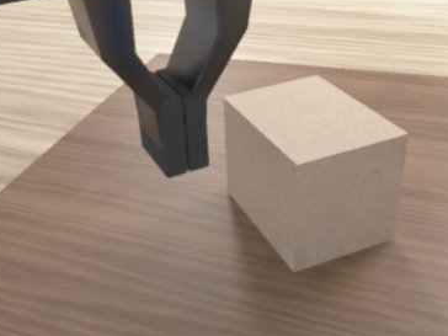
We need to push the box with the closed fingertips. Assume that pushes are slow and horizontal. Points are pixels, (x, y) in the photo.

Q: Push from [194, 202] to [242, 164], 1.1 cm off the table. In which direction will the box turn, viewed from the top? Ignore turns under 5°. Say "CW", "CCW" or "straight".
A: CW
